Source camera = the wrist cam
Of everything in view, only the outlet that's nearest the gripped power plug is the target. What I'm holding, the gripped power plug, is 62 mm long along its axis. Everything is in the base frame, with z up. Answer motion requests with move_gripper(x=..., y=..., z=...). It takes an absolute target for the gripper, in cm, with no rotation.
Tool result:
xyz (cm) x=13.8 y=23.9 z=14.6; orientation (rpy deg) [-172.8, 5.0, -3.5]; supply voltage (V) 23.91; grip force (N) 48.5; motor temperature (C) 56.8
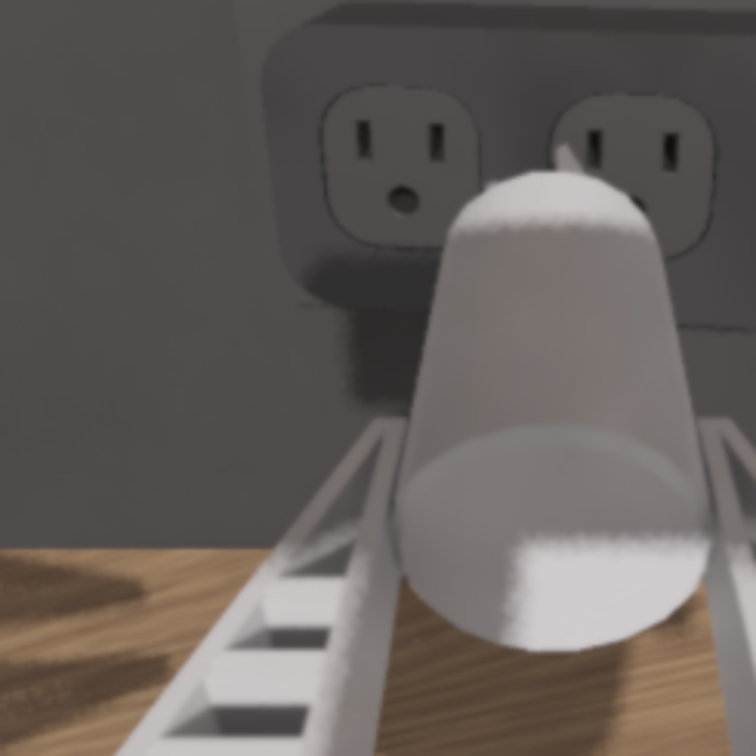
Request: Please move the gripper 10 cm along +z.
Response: move_gripper(x=13.8, y=23.9, z=24.6)
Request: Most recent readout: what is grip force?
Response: 48.5 N
